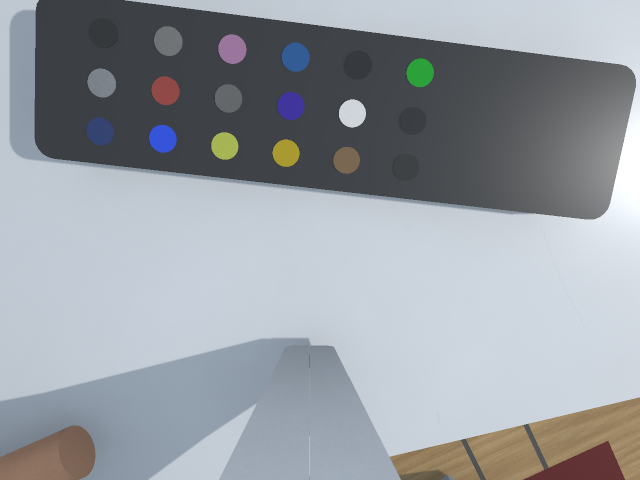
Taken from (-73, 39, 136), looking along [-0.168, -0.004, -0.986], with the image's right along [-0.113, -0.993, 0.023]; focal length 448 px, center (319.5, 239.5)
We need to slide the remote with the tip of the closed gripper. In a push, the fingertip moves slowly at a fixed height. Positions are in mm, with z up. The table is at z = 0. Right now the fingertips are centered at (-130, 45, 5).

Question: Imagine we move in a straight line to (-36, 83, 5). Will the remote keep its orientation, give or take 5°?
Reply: No
